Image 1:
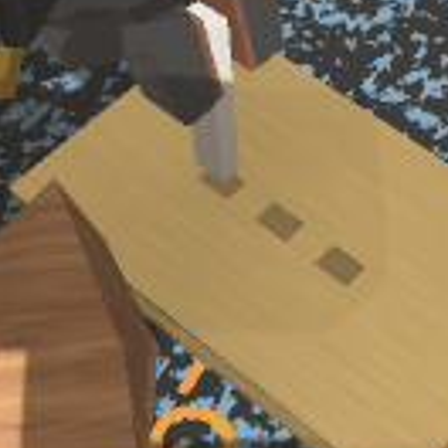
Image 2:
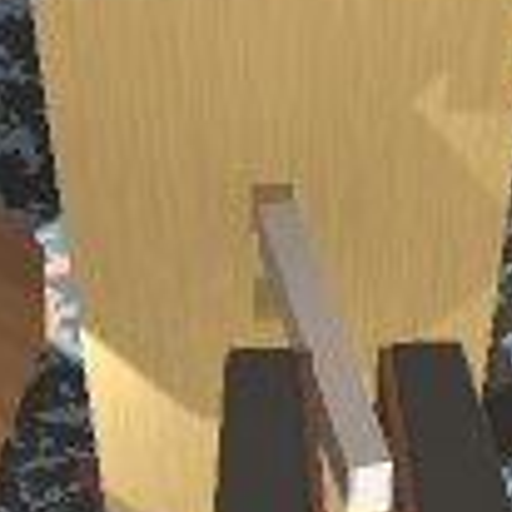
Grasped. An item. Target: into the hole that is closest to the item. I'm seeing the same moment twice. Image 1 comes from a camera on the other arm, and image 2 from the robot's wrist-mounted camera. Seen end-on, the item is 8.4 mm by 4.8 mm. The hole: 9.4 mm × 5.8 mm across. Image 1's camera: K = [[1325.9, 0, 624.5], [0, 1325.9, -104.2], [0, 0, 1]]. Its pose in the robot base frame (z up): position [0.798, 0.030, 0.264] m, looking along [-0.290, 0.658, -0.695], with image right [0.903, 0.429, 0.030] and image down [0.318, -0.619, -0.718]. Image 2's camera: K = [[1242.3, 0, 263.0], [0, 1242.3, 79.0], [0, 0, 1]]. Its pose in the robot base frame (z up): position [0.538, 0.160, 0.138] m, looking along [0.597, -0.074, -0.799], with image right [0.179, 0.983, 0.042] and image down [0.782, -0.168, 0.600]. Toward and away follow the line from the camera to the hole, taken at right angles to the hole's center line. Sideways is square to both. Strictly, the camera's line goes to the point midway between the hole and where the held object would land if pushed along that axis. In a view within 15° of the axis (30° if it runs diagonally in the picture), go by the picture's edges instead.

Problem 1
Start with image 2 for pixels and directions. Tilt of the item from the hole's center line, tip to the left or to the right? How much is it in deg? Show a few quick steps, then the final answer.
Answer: Tip at (276, 227)
30 mm back along its center line: (336, 398)
If it were straight, that would be at (289, 409)
The difference has a component of 48.0 px to the right
At about 8.74 px/mm, that's 48.0 / 8.74 = 5.5 mm
Its rear end leans asin(5.5 / 30) = 11° that way, so its tip points to the left
So: 11 degrees left
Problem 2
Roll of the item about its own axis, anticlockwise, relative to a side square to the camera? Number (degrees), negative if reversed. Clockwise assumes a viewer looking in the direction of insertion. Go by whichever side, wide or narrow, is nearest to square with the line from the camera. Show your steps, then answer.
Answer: Across its tip, its midline runs from (258, 230) to (293, 224)
Square to the camera, that would run from (259, 233) to (293, 221)
So it's rolled about 14° clockwise
So: -14
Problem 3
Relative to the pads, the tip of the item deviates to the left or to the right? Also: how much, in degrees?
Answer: 10 degrees left
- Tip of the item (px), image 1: (217, 166)
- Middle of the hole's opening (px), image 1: (221, 180)
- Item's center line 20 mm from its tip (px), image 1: (211, 99)
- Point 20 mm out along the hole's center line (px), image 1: (204, 126)
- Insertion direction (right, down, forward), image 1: [-0.03, 0.72, 0.70]
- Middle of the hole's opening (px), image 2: (272, 209)
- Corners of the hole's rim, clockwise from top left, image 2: (250, 184), (293, 182), (293, 233), (251, 234)
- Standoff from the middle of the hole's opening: 4.3 mm
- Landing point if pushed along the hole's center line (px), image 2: (274, 205)
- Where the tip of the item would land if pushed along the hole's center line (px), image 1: (221, 177)
